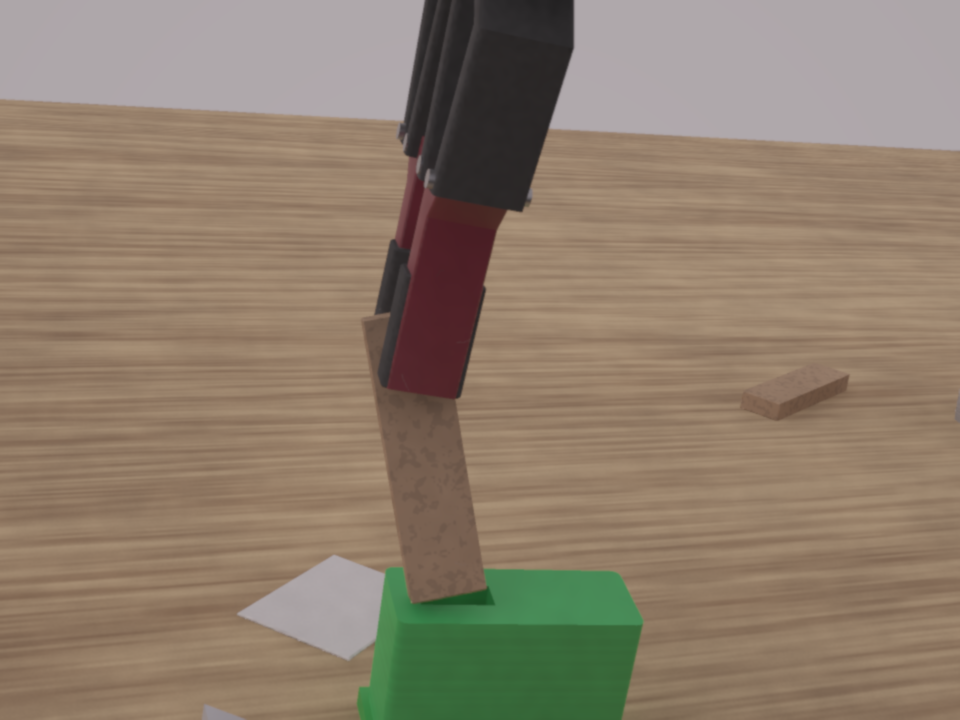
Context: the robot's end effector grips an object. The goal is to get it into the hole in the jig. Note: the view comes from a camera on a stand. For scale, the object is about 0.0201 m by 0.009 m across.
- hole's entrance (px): (455, 595)
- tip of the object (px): (447, 593)
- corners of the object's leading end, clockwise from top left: (410, 596), (479, 582), (484, 589), (413, 604)
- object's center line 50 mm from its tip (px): (416, 409)
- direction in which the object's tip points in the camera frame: [0.16, 0.98, 0.11]
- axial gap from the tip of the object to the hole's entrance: 0.0038 m
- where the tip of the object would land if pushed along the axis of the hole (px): (445, 605)
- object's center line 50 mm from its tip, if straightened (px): (474, 425)
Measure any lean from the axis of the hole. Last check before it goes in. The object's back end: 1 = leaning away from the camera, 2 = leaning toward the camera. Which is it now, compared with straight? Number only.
1
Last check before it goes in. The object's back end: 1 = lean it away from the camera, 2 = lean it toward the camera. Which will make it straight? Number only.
2
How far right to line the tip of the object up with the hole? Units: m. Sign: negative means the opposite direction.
0.0022
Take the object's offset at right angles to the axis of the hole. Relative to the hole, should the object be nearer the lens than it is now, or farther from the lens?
Farther
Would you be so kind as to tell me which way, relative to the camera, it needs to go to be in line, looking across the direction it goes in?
Away from the camera
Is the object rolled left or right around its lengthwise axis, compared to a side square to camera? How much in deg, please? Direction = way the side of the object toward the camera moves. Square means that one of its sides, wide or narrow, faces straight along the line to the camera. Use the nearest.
right, 5.8 degrees
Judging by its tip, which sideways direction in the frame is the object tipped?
Right
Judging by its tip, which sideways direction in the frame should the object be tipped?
Left
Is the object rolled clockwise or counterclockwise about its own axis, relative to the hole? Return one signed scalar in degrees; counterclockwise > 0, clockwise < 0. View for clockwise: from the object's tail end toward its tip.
-1.6
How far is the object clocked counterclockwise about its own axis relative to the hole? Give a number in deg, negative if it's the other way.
-1.6
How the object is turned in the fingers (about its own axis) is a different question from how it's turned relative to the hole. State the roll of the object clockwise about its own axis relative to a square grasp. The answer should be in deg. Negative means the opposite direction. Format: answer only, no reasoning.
-1.9
